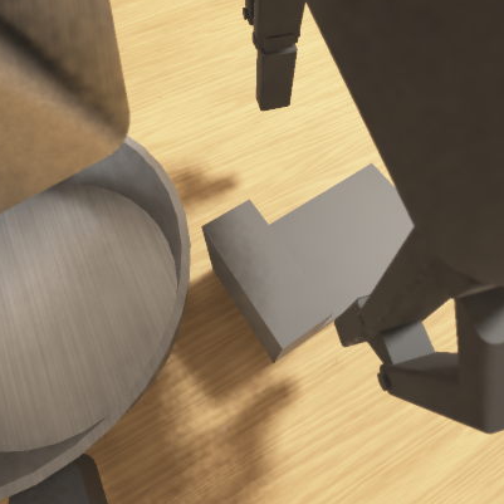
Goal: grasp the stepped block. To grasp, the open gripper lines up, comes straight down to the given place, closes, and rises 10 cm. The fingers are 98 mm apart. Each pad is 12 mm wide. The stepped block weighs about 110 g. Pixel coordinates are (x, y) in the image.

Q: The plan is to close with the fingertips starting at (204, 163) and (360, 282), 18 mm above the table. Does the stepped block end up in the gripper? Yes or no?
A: No
